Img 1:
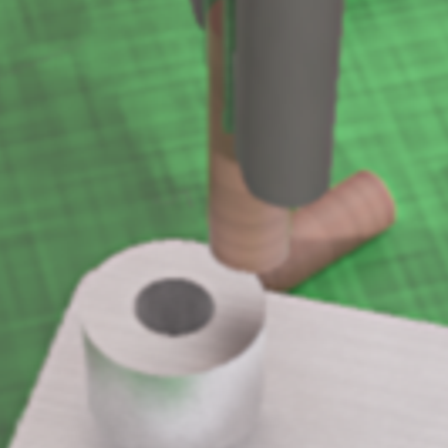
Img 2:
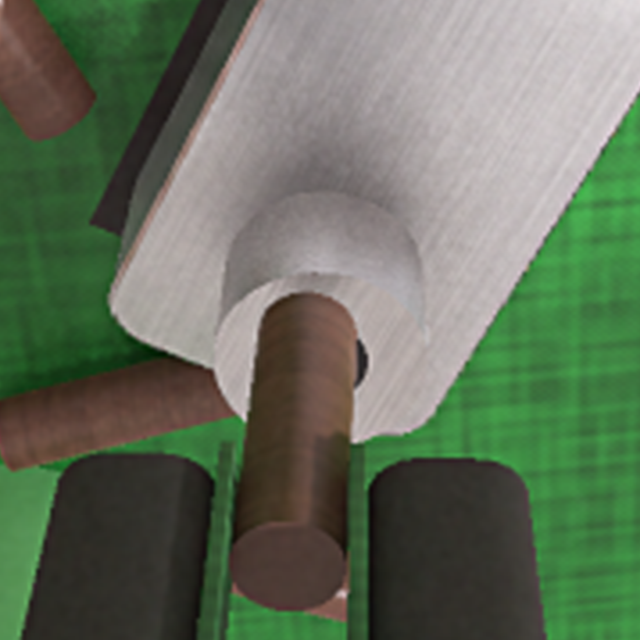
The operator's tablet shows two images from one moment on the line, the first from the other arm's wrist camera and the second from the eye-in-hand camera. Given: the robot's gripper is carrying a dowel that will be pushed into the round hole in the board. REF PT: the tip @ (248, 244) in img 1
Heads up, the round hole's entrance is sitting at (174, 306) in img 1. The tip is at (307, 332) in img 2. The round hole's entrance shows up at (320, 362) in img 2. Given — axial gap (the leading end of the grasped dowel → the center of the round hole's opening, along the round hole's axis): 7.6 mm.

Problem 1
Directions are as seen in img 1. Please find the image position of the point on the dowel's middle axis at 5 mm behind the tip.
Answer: (249, 212)

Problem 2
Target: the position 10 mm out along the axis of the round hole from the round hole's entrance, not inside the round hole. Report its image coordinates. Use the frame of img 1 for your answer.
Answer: (173, 246)

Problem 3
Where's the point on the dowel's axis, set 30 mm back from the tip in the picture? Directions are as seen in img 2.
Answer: (288, 551)

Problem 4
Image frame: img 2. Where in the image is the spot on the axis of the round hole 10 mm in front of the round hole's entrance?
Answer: (318, 424)

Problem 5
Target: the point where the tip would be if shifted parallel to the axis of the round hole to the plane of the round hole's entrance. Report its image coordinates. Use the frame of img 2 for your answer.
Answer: (309, 287)

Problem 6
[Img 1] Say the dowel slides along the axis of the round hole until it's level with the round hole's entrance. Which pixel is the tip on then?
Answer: (247, 290)

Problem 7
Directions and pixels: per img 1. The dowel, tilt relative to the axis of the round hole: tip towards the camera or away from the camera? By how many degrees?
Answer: Towards, 1°

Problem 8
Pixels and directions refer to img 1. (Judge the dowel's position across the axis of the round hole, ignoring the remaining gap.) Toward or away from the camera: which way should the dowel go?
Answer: Toward the camera
